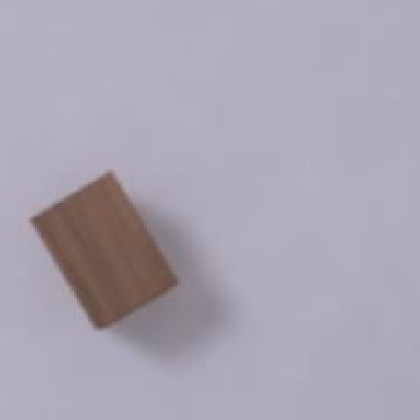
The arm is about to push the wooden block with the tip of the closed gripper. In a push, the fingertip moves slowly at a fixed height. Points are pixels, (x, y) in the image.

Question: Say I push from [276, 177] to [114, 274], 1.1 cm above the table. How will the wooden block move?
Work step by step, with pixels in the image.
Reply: In the image, it goes mostly left.
The center of mass is at [107, 255].
The push's line passes below the center of mass.
Pushing left, below the center of mass, turns it clockwise.
Answer: It slides, and turns clockwise by about 40° (seen from above).
